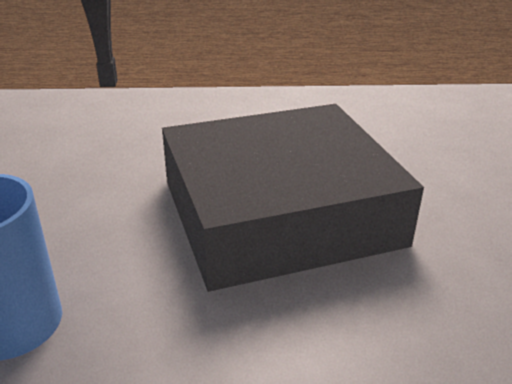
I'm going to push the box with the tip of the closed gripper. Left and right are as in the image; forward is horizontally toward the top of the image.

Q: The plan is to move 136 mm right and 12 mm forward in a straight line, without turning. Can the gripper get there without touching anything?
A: Yes.
